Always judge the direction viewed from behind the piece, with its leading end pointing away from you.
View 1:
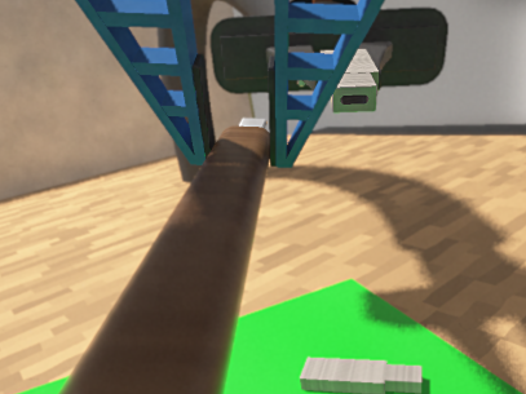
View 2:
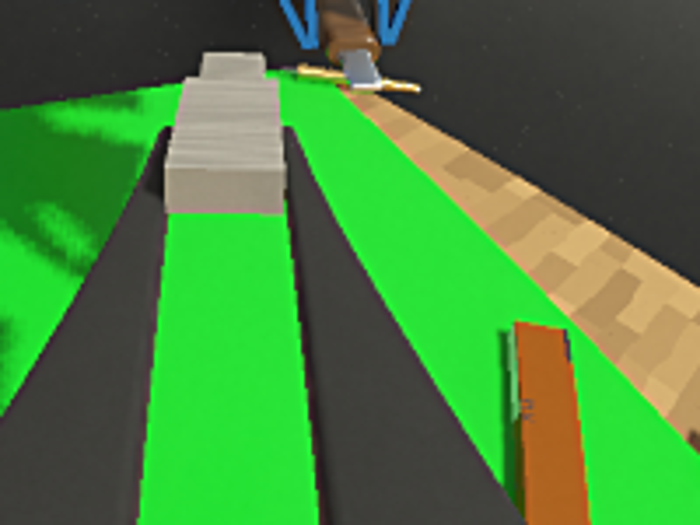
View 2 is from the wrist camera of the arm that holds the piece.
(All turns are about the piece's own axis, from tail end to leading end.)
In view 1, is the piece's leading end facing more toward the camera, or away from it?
toward
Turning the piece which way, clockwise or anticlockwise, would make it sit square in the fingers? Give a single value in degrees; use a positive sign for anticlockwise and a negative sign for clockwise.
0.1
